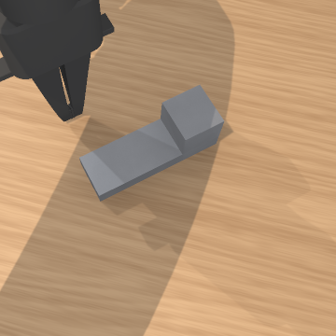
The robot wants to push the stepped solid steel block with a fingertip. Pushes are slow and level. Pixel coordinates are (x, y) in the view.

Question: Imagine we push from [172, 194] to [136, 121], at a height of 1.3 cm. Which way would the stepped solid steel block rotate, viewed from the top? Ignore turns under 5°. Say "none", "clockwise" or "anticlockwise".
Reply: clockwise
